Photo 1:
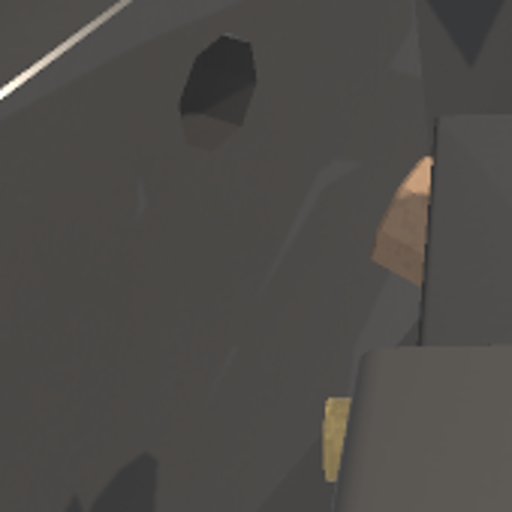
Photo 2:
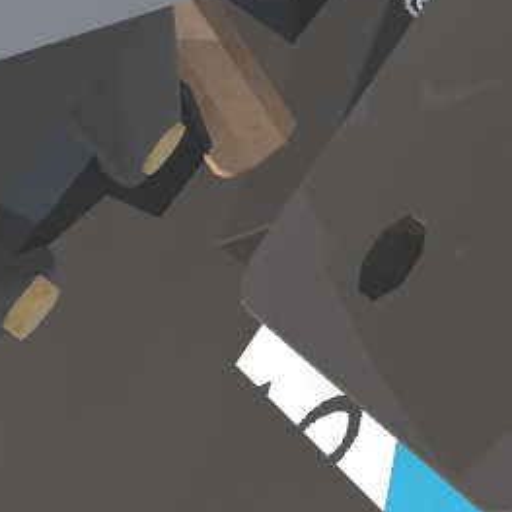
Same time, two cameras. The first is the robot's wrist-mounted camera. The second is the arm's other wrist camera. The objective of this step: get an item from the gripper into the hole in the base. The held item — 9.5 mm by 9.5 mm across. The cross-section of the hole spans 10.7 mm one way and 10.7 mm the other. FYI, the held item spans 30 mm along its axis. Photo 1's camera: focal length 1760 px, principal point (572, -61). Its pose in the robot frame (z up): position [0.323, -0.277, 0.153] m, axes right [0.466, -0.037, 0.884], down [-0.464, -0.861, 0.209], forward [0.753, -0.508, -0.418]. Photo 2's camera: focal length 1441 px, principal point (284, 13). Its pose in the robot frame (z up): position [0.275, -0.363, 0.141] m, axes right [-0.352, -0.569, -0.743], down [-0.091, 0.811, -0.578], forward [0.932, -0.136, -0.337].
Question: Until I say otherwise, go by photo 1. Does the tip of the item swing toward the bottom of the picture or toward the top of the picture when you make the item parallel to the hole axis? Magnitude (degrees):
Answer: down, 11 degrees
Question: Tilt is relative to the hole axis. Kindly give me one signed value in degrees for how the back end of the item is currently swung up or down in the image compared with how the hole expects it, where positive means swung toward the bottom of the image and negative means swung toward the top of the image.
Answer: +11°
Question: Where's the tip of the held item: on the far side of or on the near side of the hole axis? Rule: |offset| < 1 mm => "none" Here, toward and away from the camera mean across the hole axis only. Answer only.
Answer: near side
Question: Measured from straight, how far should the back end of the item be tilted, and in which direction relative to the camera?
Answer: 18°, toward the camera
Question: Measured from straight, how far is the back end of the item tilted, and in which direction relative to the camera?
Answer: 18°, away from the camera
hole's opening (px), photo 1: (219, 92)
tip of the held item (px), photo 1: (399, 205)
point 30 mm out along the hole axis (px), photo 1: (501, 179)
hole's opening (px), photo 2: (391, 257)
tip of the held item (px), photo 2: (257, 151)
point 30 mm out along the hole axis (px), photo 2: (192, 113)
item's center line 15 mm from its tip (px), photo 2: (180, 35)
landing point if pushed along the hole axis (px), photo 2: (417, 267)
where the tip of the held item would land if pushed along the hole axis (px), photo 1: (176, 133)
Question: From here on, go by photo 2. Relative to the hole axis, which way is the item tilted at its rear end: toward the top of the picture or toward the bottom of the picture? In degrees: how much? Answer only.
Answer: up, 20 degrees
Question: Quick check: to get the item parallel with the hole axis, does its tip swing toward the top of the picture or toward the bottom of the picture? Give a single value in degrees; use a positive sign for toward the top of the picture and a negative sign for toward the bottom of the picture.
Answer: +20
